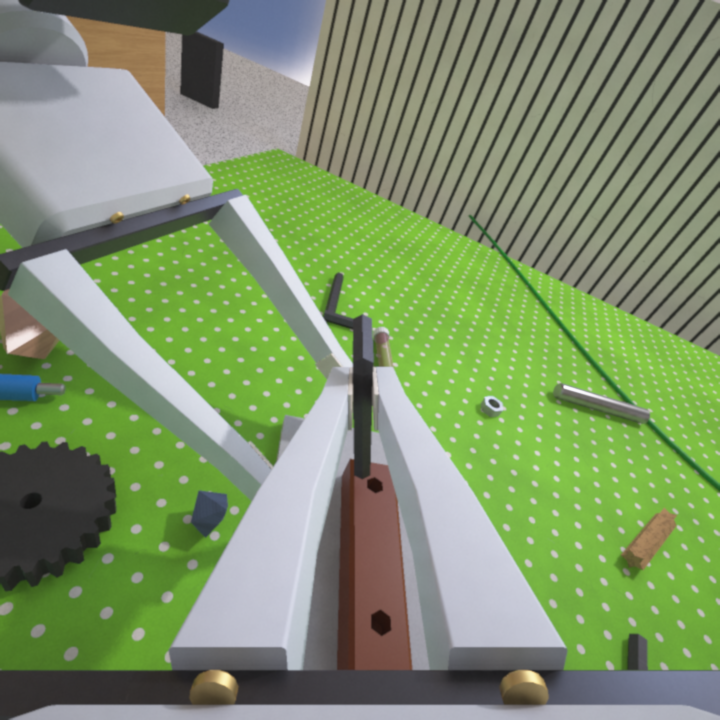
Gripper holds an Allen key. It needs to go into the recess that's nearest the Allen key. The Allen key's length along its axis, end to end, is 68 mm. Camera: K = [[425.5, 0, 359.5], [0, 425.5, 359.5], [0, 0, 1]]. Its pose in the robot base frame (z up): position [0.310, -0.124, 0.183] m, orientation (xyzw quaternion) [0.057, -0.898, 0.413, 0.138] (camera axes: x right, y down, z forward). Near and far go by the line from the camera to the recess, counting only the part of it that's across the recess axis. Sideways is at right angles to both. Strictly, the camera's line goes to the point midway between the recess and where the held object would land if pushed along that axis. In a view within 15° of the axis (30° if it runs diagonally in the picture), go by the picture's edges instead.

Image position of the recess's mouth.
(374, 485)

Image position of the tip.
(362, 472)

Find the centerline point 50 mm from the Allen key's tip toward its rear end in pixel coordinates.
(362, 388)

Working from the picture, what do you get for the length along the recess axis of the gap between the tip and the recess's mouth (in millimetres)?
7 mm

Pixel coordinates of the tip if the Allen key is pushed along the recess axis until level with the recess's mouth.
(357, 481)

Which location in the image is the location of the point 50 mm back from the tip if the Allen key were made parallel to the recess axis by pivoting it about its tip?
(403, 395)

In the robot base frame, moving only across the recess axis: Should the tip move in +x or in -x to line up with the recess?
-x

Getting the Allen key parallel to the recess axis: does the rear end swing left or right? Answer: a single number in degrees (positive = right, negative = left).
16.1

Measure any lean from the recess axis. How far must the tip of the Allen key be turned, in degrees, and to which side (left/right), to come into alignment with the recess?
16.1 degrees, left

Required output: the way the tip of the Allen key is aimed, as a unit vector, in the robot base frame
[-0.30, 0.03, -0.96]

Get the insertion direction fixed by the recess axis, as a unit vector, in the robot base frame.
[0.00, 0.00, -1.00]

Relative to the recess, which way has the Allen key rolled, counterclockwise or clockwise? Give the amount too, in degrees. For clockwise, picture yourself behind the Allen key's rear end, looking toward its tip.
clockwise, 0.9 deg
